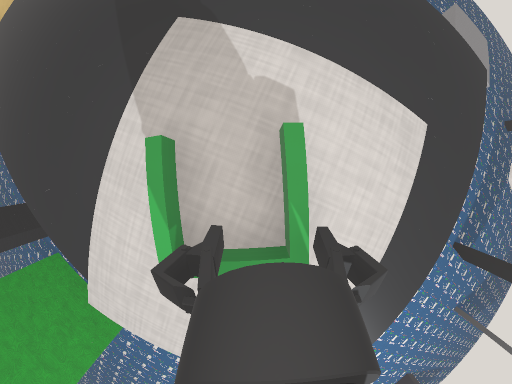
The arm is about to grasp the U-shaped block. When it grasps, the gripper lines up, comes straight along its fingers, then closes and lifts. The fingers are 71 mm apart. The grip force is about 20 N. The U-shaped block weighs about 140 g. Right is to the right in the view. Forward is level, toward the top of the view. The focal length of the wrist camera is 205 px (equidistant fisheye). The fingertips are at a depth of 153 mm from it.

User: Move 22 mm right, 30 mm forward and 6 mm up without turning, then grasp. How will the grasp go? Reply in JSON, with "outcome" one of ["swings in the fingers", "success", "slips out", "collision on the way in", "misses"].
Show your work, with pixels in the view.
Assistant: Open fingertips: (251, 199) and (346, 200)
Their height above the table: 35 mm
Way in: clear.
Between the pads: nothing. They close 2 mm short of it.
Answer: {"outcome": "misses"}

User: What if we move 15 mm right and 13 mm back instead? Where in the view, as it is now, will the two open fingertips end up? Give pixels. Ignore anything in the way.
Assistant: (243, 252) and (331, 251)
